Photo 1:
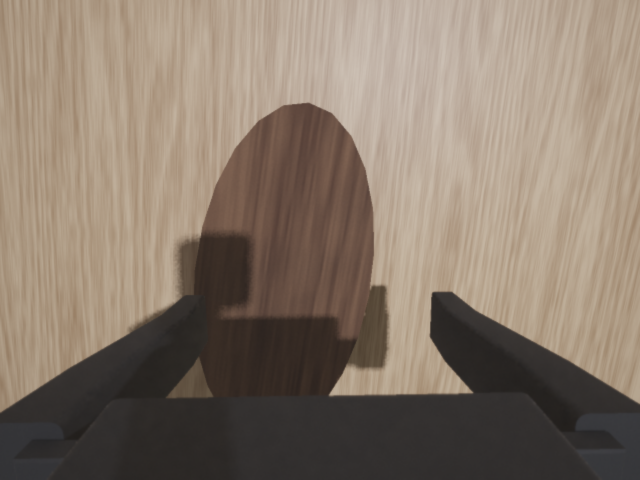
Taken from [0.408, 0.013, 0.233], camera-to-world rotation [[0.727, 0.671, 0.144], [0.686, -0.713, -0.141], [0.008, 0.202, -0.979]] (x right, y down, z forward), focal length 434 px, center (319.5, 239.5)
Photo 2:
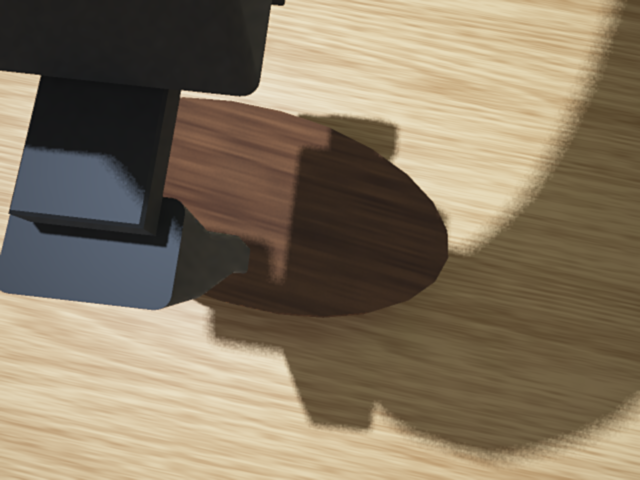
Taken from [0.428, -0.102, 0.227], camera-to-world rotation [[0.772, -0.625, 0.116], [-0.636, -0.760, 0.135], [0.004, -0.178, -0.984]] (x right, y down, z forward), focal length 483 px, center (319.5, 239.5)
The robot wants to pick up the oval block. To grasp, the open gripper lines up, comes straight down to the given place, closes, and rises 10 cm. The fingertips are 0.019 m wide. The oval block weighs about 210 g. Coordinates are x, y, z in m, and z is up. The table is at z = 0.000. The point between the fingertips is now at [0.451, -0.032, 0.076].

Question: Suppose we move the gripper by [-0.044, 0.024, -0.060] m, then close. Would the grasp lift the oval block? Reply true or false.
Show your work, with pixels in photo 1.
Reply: Open fingertips: [200, 182] and [373, 180]
Their height above the table: 0.016 m
Way in: clear.
The fingers overlap it by 0.015 m from their tips.
Width at the pads: 0.074 m
Once gripped, the pads press on it about 15° from head-on.
Weight: about 210 g
Center of mass: [284, 274], 0.048 m horizontally from the middle of where it's gripped
The pads can hold that.
Answer: true
